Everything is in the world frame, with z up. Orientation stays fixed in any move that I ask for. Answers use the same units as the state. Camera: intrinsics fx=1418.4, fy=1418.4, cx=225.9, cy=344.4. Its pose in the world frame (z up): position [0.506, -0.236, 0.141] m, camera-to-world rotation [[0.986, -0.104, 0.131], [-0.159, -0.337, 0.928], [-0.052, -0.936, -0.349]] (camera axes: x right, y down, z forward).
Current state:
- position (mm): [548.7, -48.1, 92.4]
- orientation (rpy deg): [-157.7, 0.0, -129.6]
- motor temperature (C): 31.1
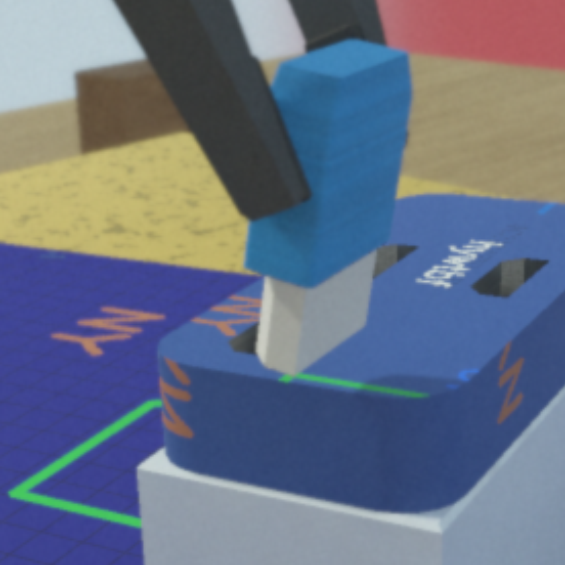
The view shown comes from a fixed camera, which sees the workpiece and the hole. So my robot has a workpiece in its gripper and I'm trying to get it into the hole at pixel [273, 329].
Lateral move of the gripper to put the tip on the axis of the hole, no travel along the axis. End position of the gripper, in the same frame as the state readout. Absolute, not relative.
[549.2, -17.5, 92.4]
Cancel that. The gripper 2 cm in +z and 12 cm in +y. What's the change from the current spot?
[0.0, 120.0, 20.0]
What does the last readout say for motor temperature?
31.1 C
